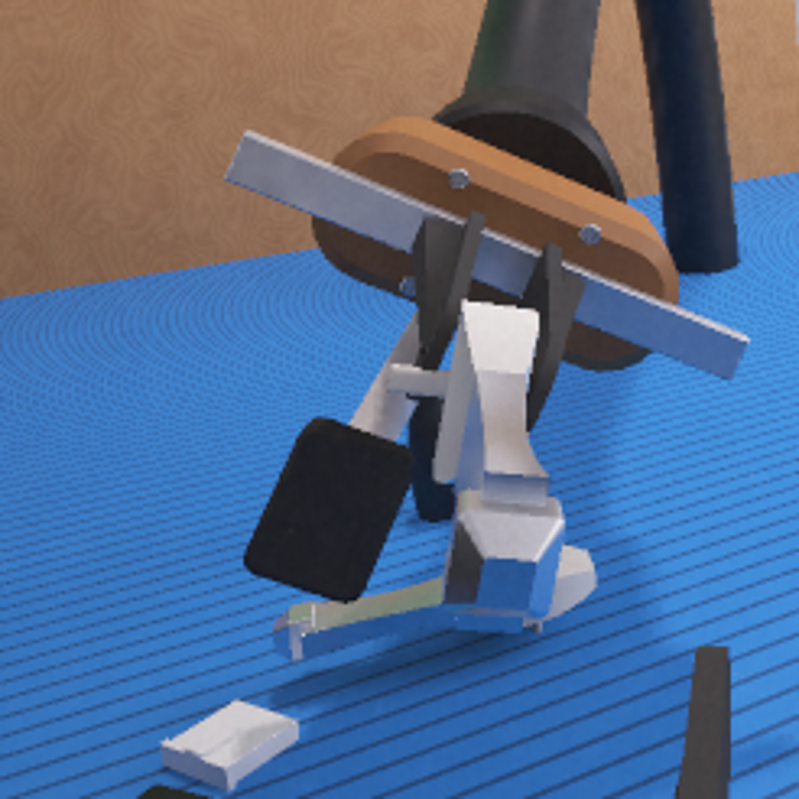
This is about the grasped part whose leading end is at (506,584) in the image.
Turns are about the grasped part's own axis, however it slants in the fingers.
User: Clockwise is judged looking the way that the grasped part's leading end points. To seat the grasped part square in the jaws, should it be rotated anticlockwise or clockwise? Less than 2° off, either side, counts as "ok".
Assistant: Anticlockwise
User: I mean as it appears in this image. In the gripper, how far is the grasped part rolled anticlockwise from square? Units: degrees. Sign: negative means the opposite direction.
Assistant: 13
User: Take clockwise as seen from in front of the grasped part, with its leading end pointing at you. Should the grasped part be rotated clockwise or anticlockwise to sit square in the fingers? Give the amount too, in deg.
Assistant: 13° clockwise
